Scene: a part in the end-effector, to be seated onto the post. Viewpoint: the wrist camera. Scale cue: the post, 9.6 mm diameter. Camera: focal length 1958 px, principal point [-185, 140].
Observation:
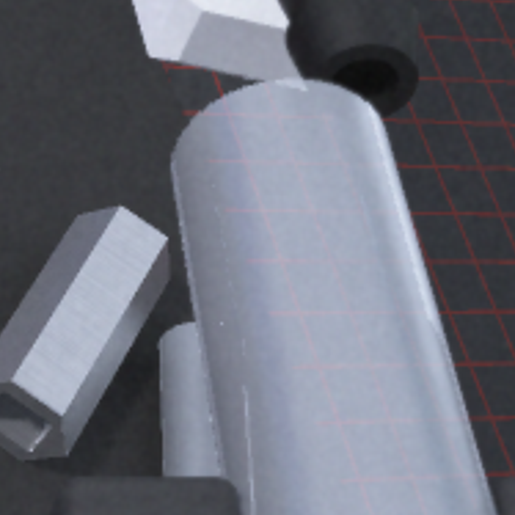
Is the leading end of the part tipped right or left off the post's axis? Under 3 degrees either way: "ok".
ok
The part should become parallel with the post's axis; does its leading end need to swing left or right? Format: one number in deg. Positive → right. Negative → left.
1
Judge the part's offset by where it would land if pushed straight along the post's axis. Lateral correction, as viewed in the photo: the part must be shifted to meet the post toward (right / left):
Right
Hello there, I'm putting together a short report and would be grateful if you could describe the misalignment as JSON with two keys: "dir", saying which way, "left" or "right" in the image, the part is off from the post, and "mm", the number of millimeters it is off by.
{"dir": "left", "mm": 7}
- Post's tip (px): [364, 84]
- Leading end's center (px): [278, 157]
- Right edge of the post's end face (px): [417, 73]
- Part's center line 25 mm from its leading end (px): [342, 443]
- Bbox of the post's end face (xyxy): [310, 44, 418, 122]
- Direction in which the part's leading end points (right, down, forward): [0.02, -0.67, 0.74]
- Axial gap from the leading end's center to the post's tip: 8 mm
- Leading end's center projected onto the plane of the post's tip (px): [264, 83]
